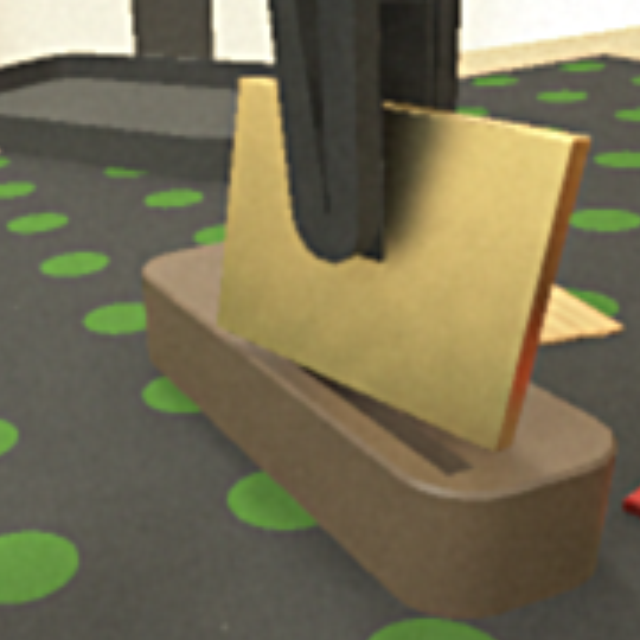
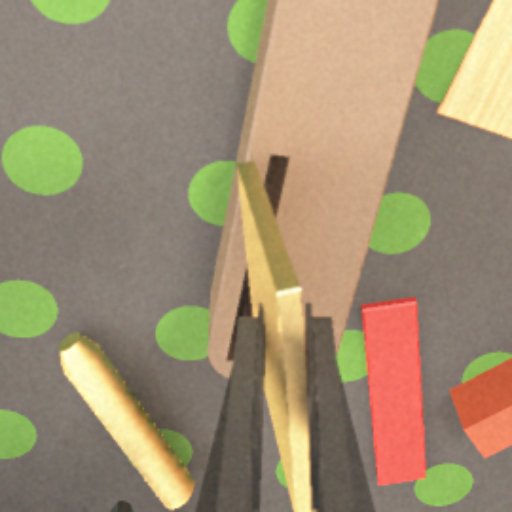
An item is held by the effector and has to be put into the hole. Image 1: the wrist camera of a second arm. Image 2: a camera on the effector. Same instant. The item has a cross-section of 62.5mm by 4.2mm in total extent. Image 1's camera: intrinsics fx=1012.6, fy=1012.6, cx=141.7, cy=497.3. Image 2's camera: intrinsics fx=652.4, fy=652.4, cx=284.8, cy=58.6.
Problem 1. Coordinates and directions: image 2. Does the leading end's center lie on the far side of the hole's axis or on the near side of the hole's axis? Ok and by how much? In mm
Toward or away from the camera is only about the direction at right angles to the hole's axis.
0 mm
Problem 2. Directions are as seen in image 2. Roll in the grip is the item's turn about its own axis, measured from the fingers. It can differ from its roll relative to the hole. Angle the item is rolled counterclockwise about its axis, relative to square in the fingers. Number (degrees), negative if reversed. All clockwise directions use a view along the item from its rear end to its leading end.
4
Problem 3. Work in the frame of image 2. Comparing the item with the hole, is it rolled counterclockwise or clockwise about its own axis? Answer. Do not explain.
Counterclockwise
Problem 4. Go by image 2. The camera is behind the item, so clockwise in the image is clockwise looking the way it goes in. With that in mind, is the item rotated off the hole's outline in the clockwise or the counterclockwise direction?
It's rotated off in the counterclockwise direction.
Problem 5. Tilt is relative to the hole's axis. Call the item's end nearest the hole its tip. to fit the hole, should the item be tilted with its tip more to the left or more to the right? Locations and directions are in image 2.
right
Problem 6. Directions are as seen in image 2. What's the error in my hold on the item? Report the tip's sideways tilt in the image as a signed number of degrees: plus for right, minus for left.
-9°
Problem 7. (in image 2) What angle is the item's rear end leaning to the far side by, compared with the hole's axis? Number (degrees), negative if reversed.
2
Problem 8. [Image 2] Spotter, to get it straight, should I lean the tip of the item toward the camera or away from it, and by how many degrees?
Away from the camera, 2°
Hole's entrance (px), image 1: (346, 389)
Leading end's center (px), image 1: (346, 380)
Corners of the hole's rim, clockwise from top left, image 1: (250, 331), (272, 325), (475, 467), (447, 475)
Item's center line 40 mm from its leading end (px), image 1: (388, 128)
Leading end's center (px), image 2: (256, 269)
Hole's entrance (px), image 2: (256, 265)
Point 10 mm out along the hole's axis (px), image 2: (257, 292)
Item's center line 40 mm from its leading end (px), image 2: (295, 404)
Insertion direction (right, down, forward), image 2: [-0.07, -0.35, 0.93]
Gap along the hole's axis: 2 mm
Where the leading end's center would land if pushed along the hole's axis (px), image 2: (256, 264)
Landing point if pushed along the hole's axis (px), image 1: (346, 389)
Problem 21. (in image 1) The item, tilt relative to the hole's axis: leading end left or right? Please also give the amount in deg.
Left, 8°
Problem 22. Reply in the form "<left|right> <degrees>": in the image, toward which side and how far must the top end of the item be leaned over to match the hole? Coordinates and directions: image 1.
left 8
